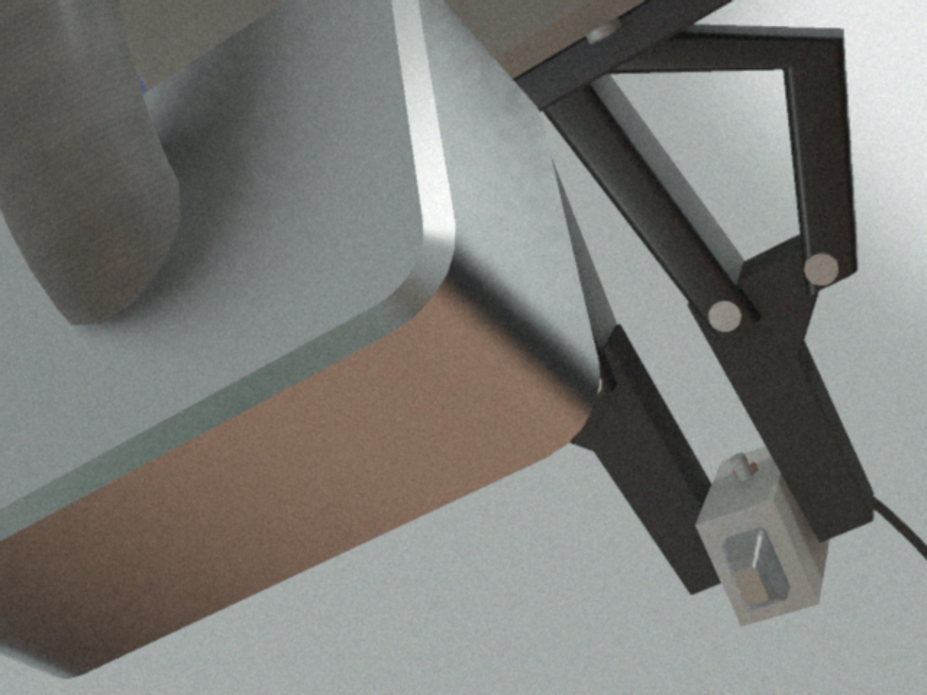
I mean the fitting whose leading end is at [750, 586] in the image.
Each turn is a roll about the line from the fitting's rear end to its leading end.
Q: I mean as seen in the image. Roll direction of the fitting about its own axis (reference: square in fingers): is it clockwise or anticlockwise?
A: Clockwise
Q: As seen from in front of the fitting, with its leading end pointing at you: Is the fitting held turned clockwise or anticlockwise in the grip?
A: Clockwise
